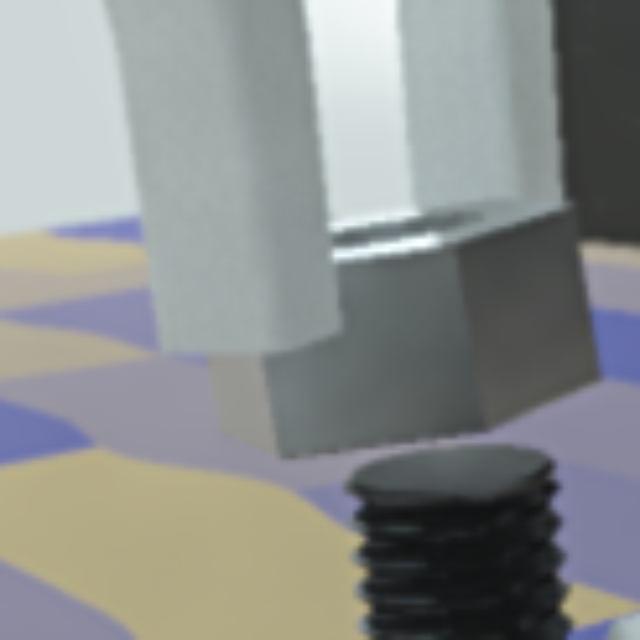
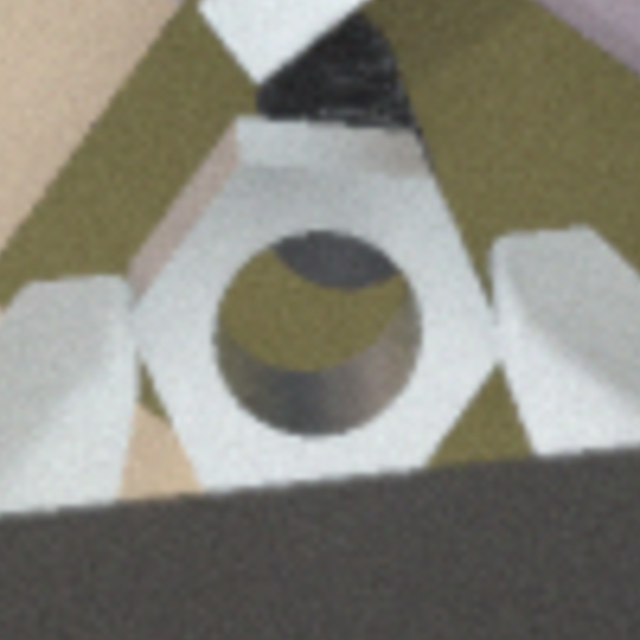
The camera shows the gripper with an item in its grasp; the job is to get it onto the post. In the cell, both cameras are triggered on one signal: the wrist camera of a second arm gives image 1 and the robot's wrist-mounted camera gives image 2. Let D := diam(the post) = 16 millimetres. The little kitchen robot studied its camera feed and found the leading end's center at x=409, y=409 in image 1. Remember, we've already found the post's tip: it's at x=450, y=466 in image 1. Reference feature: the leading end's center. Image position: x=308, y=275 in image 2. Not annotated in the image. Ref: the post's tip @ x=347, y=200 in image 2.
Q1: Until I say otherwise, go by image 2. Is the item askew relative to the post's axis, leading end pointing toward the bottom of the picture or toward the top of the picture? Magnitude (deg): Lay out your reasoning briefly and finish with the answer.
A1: Leading end at x=308, y=275
10 mm back along its center line: x=315, y=317
If it were straight, that would be at x=311, y=310
The difference has a component of 7.6 px toward the bottom of the picture
At about 12.77 px/mm, that's 7.6 / 12.77 = 0.6 mm
Its tail end leans asin(0.6 / 10) = 3° that way, so its leading end points toward the top of the picture
Answer: 3 degrees up
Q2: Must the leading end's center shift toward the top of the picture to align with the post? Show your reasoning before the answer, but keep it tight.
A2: Leading end at x=308, y=275, post at x=347, y=200
Gap along the axis ≈ 3.4 mm
Pushed straight on, it lands at x=307, y=264
Its miss has a component of 62.9 px toward the bottom of the picture
Scale that way ≈ 11.79 px/mm
Offset = 62.9 / 11.79 = 5.3 mm
Answer: yes
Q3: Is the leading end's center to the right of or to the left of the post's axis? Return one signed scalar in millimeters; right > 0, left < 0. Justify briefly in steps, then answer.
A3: Leading end at x=308, y=275, post at x=347, y=200
Gap along the axis ≈ 3.4 mm
Pushed straight on, it lands at x=307, y=264
Its miss has a component of 39.9 px left
Scale that way ≈ 11.76 px/mm
Offset = 39.9 / 11.76 = 3.4 mm
Answer: -3.4
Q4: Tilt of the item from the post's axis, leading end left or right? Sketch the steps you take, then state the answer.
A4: Leading end at x=308, y=275
10 mm back along its center line: x=315, y=317
If it were straight, that would be at x=311, y=310
The difference has a component of 4.3 px right
At about 12.73 px/mm, that's 4.3 / 12.73 = 0.3 mm
Its tail end leans asin(0.3 / 10) = 2° that way, so its leading end points left
Answer: left
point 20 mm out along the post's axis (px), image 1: x=423, y=195
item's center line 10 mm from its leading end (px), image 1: x=387, y=279
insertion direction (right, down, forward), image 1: [0.10, 1.00, 0.02]
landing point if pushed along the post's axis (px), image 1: x=413, y=453
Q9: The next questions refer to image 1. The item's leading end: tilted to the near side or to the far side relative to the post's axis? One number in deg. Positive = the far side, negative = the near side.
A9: 0
